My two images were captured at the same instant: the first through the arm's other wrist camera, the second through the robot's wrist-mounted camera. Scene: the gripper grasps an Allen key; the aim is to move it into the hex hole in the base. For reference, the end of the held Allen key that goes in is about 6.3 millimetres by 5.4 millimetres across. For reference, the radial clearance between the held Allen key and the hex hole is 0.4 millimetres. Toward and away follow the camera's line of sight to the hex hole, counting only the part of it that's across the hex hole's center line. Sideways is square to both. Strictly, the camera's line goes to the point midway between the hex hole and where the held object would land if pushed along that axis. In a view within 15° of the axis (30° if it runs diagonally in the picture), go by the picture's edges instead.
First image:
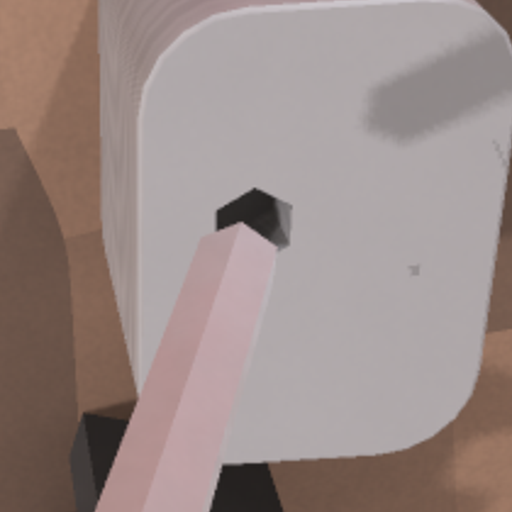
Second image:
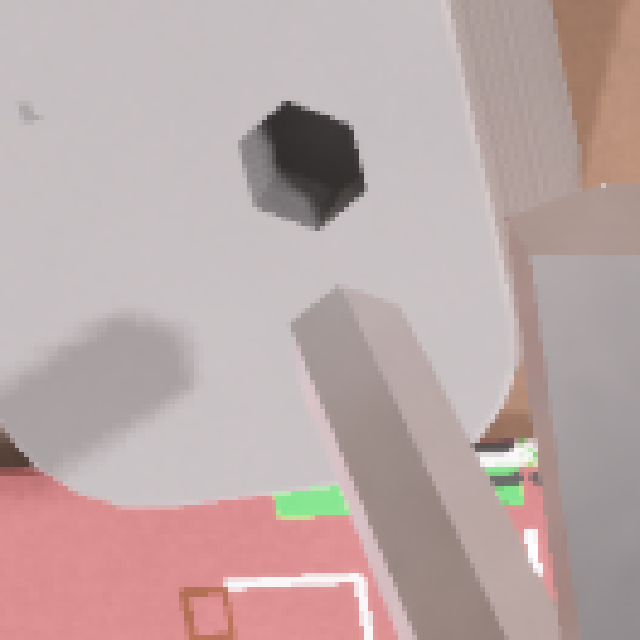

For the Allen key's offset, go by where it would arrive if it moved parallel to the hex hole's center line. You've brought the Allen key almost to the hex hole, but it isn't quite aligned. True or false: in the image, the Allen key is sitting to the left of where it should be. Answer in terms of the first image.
True

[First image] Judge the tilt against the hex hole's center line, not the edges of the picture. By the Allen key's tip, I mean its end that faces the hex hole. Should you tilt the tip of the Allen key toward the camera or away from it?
toward

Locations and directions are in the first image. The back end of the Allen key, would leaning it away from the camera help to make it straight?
Yes

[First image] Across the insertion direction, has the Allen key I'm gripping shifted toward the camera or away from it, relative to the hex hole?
It has shifted toward the camera.

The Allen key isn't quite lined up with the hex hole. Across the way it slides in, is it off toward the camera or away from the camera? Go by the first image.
toward
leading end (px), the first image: (237, 260)
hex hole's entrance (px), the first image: (253, 228)
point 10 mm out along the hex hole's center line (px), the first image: (276, 283)
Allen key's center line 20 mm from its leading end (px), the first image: (191, 397)
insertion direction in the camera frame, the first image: [-0.02, -0.55, 0.83]
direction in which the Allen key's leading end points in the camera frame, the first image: [0.29, -0.53, 0.80]
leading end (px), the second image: (348, 342)
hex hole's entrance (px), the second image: (302, 166)
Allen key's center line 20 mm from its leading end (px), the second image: (410, 479)
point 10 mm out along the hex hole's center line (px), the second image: (265, 223)
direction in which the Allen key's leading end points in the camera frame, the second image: [-0.27, -0.44, 0.86]
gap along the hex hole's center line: 15.5 mm
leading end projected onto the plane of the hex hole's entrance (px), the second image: (398, 246)
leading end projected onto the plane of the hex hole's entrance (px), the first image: (204, 174)

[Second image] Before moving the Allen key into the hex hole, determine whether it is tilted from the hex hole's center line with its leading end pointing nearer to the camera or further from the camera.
further

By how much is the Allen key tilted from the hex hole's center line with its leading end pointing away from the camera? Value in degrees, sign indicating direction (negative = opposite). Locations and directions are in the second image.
11

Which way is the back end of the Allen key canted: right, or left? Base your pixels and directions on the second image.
It's canted right.
